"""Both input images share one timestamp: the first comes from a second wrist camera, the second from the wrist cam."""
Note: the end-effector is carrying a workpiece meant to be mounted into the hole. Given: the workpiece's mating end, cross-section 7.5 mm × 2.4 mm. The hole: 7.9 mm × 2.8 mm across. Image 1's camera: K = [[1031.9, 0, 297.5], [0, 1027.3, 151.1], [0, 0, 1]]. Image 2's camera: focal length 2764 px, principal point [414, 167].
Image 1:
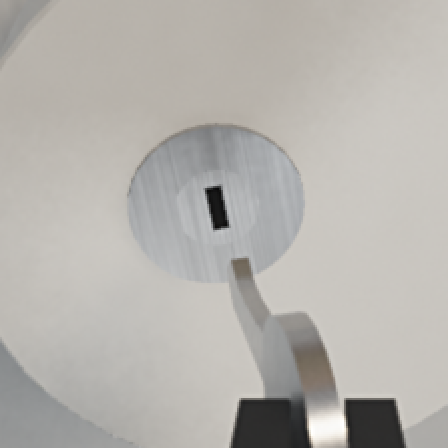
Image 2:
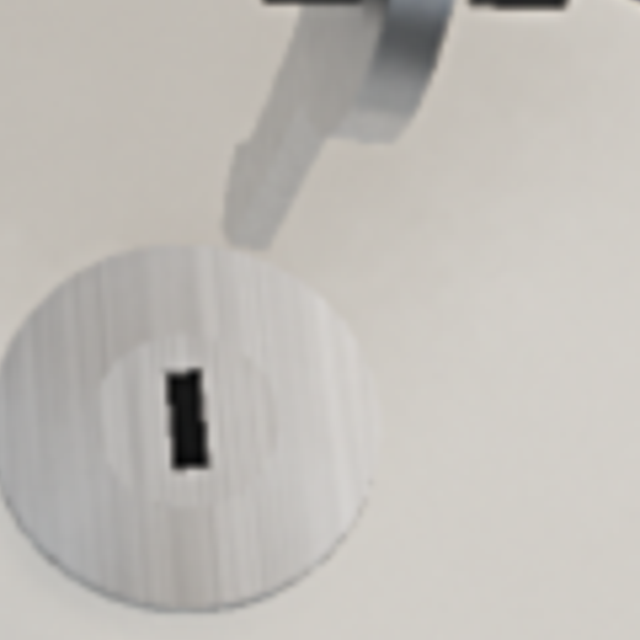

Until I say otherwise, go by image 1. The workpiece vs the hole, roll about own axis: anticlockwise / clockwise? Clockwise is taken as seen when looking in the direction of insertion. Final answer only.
clockwise
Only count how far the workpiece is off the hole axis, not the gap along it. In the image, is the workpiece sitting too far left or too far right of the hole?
Right
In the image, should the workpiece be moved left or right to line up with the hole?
Left
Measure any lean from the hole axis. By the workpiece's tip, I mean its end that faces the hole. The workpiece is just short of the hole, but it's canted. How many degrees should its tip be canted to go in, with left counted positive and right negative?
-8°
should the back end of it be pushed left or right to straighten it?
left
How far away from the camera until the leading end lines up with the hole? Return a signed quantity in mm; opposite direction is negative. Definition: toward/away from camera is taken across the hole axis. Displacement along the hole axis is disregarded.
3
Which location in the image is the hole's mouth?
[217, 208]
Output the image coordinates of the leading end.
[236, 271]
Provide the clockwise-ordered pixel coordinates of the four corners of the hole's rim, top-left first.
[204, 188], [221, 184], [230, 227], [213, 230]
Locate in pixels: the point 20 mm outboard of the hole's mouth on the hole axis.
[224, 270]
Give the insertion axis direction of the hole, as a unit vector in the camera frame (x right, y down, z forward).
[-0.12, -0.40, 0.91]
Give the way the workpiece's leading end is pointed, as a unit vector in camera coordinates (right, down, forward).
[-0.26, -0.36, 0.90]
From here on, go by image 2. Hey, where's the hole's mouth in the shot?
[187, 419]
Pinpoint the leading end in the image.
[240, 218]
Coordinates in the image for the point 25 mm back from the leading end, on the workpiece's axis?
[338, 19]
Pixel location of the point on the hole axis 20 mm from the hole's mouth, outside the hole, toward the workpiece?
[208, 304]
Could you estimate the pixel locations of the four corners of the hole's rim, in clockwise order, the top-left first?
[163, 370], [201, 368], [210, 469], [172, 471]
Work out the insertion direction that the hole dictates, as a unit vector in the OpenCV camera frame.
[-0.14, 0.46, 0.88]
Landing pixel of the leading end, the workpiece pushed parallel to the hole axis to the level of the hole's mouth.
[209, 379]
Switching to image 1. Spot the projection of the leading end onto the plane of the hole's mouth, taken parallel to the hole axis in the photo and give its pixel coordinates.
[225, 189]
